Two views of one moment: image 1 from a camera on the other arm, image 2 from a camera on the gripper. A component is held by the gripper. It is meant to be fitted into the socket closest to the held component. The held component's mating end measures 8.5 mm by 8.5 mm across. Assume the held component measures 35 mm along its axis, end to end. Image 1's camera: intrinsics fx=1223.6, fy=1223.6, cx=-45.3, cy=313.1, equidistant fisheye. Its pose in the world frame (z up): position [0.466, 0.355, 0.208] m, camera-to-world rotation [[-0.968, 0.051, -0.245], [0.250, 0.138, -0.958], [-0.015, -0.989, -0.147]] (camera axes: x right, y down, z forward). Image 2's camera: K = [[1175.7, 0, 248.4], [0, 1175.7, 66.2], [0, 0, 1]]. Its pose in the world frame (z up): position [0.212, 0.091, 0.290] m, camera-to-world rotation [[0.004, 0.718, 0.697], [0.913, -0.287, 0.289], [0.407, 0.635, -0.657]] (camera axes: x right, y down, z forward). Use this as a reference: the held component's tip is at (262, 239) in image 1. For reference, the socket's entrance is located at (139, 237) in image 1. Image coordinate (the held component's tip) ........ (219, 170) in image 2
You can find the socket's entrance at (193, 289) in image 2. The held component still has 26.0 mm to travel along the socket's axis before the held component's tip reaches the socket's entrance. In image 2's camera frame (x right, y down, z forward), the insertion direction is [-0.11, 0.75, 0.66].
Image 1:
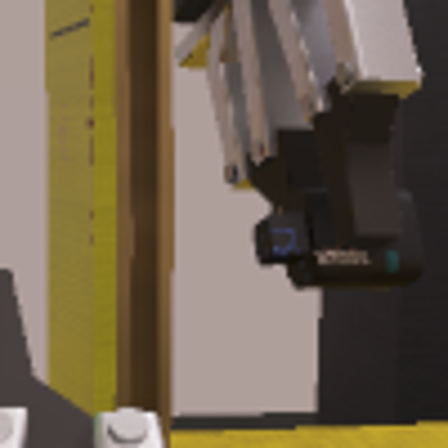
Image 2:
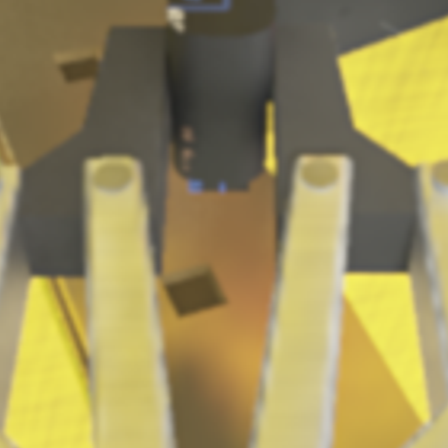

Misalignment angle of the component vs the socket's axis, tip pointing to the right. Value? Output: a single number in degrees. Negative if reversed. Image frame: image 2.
5
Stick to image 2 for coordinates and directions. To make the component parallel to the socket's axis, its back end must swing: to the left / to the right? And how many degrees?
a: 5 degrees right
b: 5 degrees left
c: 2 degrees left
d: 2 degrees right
a
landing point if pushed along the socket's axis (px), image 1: (142, 242)
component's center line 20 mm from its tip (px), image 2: (221, 70)
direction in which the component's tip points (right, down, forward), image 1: [-0.98, 0.03, -0.21]
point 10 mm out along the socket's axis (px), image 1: (186, 236)
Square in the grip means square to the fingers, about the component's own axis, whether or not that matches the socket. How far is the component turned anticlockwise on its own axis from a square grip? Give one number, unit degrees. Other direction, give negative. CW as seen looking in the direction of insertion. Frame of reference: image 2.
0
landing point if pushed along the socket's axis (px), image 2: (204, 282)
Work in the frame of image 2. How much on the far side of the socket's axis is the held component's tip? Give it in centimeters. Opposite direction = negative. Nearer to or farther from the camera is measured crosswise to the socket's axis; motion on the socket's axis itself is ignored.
0.18
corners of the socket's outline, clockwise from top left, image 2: (158, 276), (208, 262), (229, 303), (178, 318)
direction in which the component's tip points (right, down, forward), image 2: [-0.03, 0.74, 0.67]
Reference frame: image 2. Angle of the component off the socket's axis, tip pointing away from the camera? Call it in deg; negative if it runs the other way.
1
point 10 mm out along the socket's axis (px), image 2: (198, 249)
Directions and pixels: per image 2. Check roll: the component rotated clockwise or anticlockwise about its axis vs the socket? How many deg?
24 degrees clockwise
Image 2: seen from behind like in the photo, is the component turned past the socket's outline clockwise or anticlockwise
clockwise
